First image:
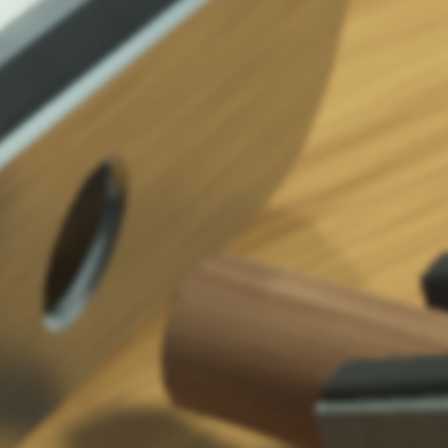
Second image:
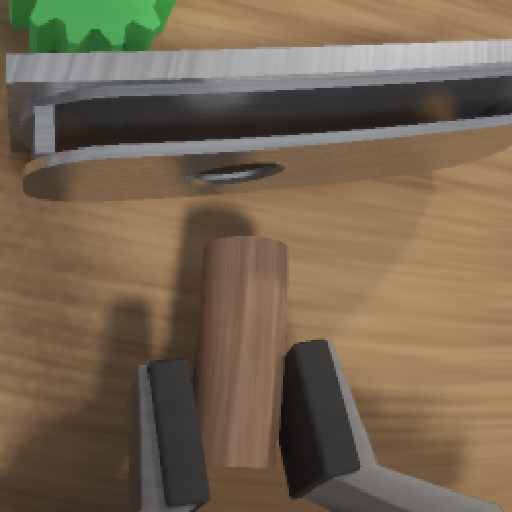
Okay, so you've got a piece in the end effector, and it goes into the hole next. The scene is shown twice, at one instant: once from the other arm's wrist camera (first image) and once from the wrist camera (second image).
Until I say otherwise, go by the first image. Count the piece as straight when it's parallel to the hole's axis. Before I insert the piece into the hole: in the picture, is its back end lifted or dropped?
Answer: Lifted
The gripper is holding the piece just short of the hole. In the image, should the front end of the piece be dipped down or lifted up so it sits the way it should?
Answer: up
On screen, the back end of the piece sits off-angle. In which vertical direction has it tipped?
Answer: Up
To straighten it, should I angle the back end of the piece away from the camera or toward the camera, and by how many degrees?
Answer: Away from the camera, 16 degrees
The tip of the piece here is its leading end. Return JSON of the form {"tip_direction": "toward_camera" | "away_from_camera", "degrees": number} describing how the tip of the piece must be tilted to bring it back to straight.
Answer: {"tip_direction": "toward_camera", "degrees": 16}
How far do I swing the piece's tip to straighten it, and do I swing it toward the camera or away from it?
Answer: 16°, toward the camera
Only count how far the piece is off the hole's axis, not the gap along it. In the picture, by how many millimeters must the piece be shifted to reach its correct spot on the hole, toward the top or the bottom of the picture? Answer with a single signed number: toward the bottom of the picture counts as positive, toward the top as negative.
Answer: -3.9 mm
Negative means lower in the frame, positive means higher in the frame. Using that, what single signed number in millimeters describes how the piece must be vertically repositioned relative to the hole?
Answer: +3.9 mm
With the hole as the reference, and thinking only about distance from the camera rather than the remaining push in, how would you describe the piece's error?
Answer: Further from the camera than the target
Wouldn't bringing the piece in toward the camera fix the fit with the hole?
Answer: Yes
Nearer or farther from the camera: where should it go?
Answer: nearer
